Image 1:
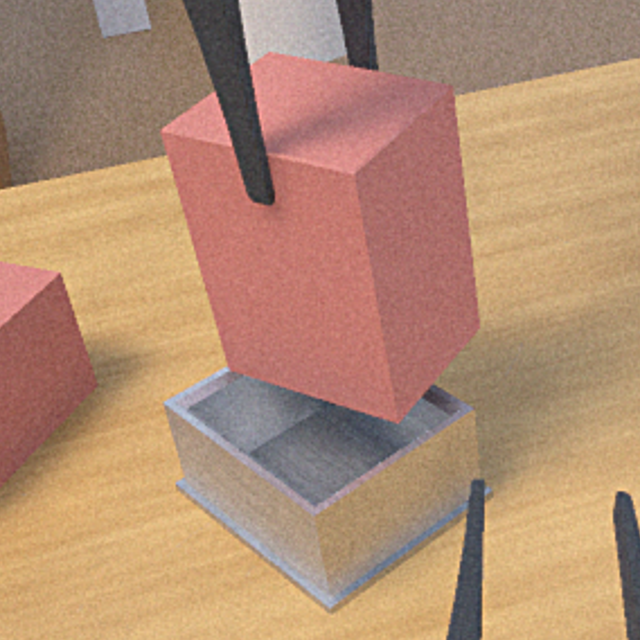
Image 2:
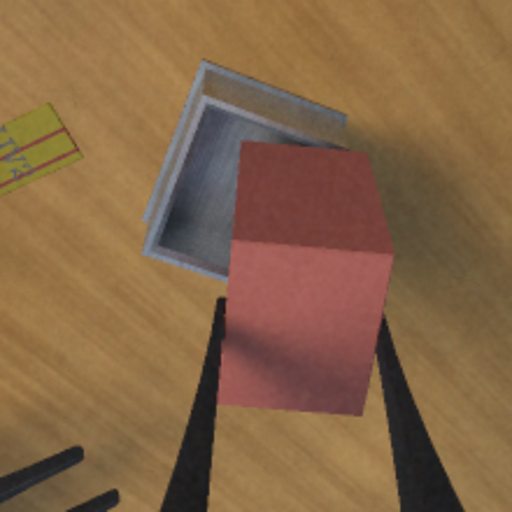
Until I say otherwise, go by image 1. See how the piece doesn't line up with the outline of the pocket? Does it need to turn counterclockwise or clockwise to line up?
clockwise

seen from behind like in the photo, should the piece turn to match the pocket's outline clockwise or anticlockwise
clockwise

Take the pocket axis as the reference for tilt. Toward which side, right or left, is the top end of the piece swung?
left

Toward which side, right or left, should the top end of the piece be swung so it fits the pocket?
right

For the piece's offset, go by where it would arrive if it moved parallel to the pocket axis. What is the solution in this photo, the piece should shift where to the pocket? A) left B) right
A

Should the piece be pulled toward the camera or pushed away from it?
pulled

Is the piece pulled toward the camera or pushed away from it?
pushed

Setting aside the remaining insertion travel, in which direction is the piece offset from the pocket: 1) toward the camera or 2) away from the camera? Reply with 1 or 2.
2
